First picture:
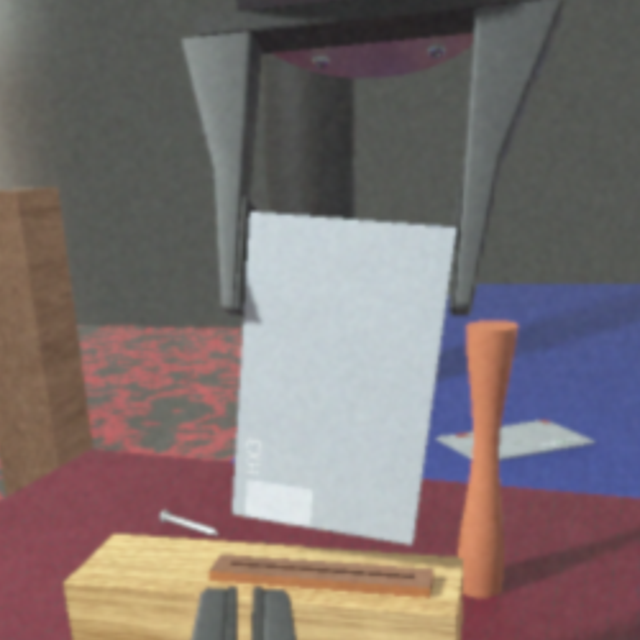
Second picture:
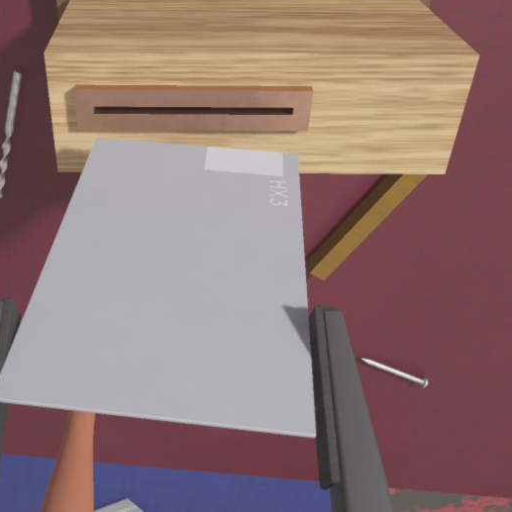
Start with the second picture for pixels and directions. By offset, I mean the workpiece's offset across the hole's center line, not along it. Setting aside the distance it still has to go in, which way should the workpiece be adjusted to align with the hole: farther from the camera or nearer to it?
Nearer
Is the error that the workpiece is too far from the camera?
Yes
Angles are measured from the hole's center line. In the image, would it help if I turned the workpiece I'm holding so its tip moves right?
No
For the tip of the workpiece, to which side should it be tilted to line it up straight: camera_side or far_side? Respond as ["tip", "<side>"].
["tip", "far_side"]
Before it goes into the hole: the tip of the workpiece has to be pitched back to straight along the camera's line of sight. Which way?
Away from the lens
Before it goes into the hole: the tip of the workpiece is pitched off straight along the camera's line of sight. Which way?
Toward the lens
